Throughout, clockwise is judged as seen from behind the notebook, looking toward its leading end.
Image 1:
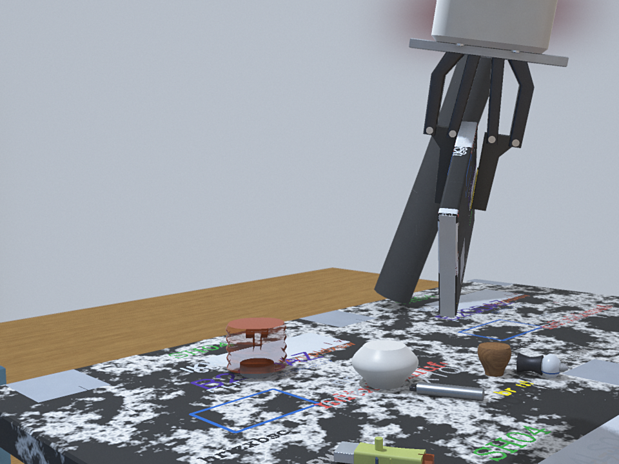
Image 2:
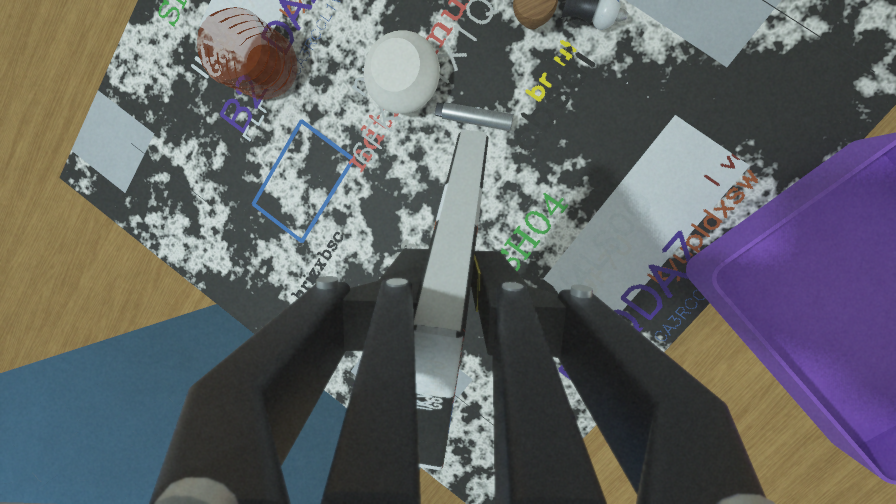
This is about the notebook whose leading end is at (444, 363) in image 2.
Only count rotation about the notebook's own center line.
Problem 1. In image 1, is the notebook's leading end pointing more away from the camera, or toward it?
toward
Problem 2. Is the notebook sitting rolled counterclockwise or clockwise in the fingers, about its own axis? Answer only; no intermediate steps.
clockwise
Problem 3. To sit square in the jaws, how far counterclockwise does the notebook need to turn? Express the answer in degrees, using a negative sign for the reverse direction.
7
